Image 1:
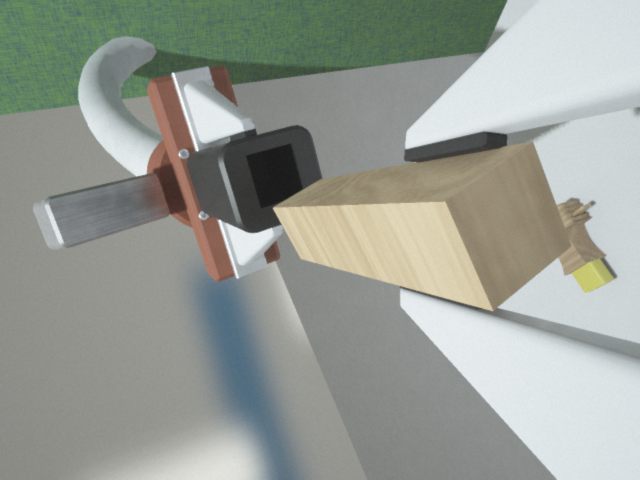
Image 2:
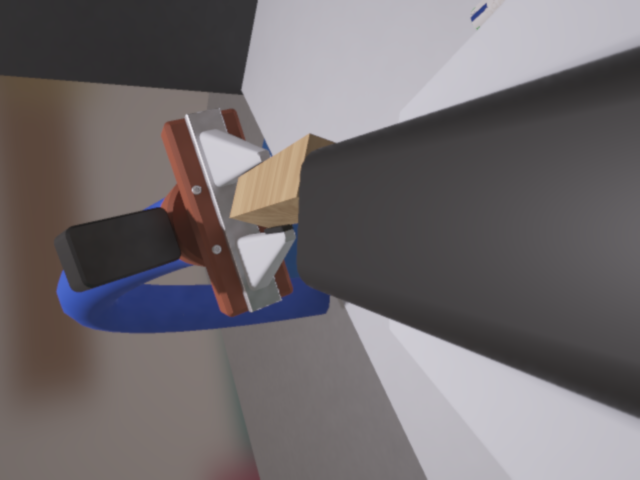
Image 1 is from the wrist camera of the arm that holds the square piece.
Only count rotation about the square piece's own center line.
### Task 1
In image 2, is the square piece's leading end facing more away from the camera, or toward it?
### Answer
toward
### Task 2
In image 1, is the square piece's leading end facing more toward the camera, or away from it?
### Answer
away
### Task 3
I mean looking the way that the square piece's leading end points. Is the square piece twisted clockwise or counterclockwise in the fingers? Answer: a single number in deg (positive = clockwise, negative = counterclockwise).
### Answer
-31.2
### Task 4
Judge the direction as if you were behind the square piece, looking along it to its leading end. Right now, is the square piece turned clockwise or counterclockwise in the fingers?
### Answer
counterclockwise
